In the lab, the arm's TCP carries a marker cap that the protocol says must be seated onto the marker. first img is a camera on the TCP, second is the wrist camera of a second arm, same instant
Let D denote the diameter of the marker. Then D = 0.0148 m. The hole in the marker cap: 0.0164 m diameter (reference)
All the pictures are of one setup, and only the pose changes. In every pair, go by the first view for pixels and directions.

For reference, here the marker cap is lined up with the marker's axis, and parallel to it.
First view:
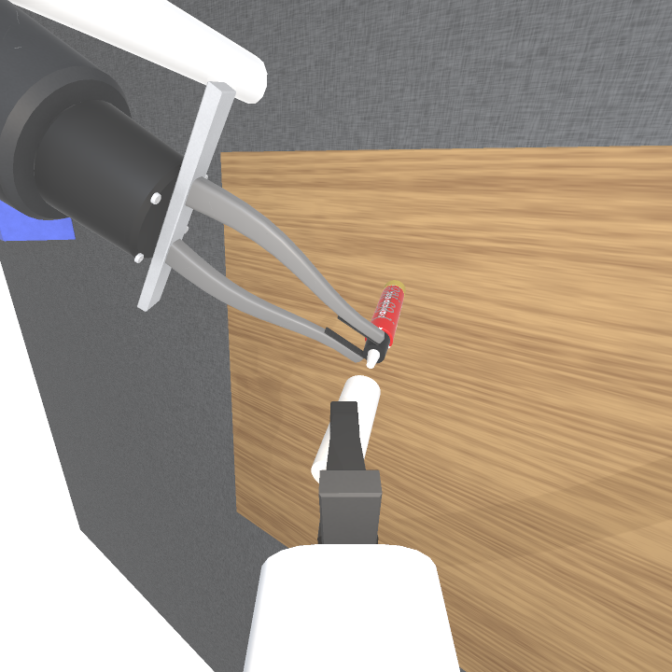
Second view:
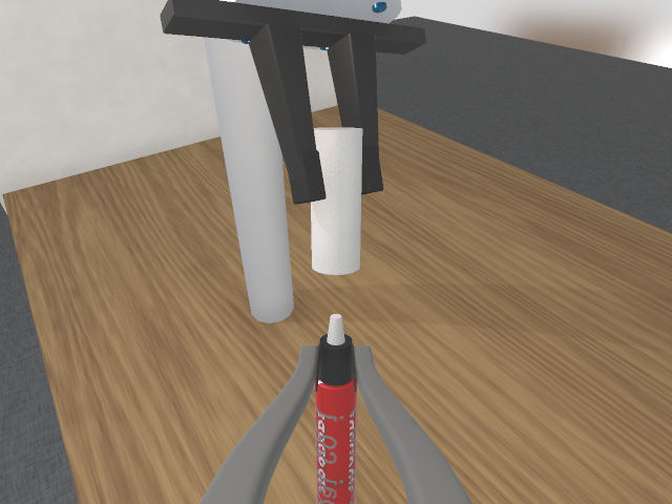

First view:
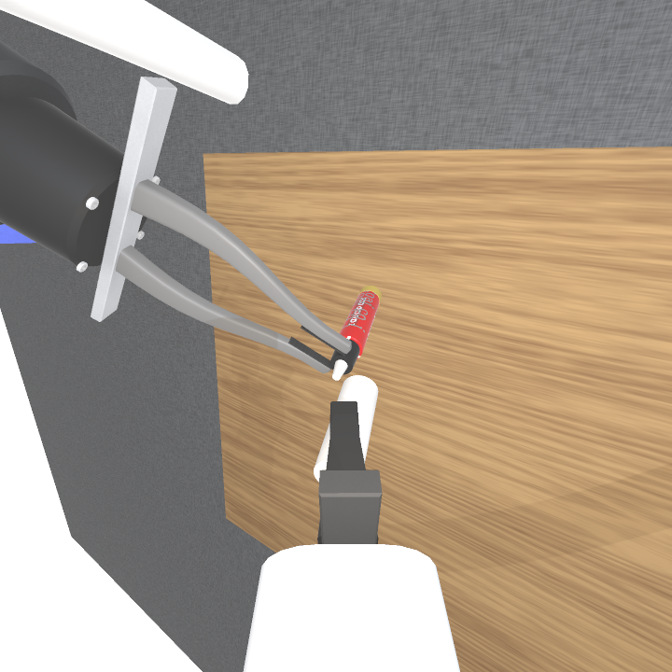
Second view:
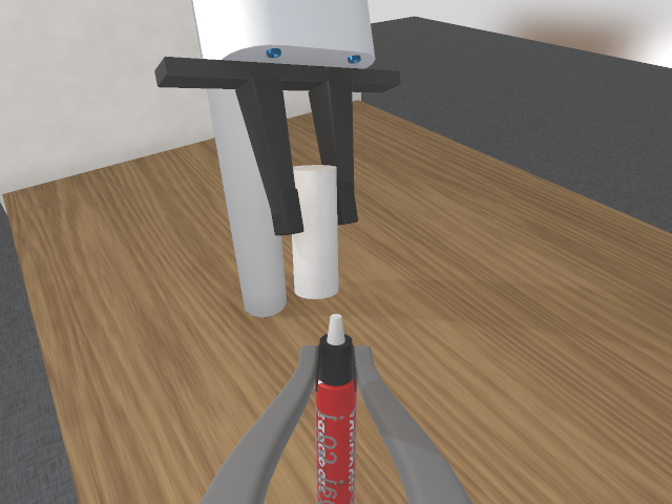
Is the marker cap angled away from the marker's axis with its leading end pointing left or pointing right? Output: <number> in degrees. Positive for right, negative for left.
-1

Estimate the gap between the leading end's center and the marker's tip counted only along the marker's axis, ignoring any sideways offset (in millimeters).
6

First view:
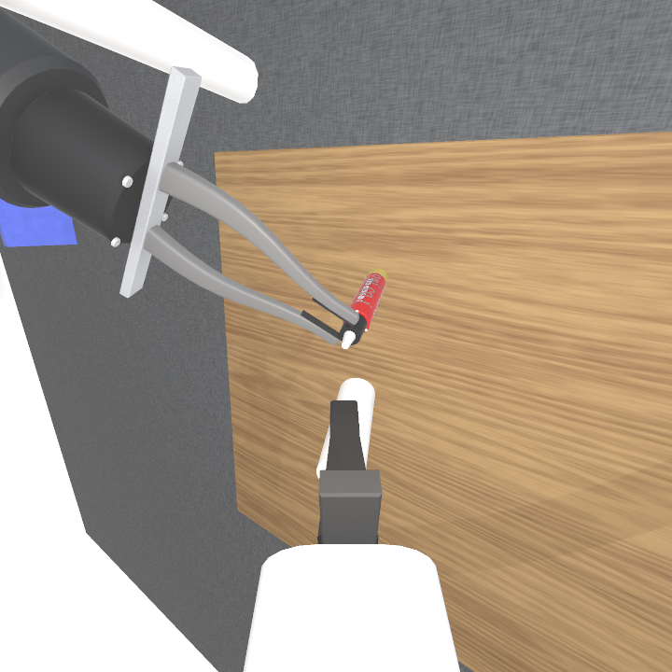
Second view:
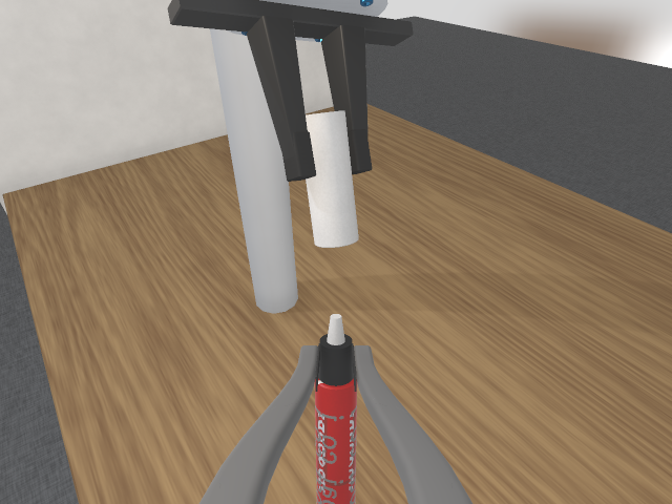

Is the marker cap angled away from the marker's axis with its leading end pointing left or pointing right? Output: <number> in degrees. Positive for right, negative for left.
-4

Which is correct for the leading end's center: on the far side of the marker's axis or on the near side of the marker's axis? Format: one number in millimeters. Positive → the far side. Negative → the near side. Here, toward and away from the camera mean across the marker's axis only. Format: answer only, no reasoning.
+6

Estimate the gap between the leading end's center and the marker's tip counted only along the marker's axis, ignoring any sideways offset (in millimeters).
26

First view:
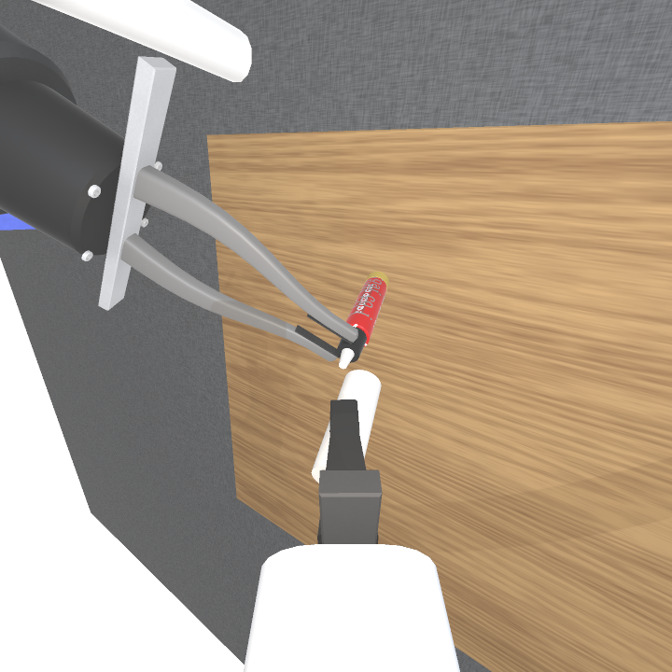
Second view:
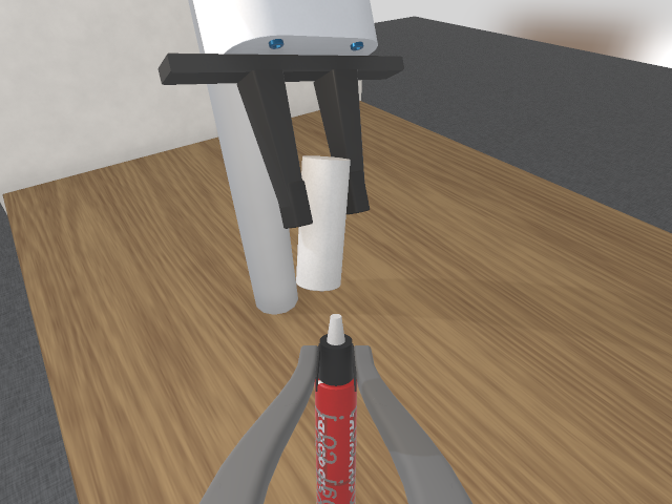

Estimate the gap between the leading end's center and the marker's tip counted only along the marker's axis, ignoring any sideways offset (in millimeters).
10
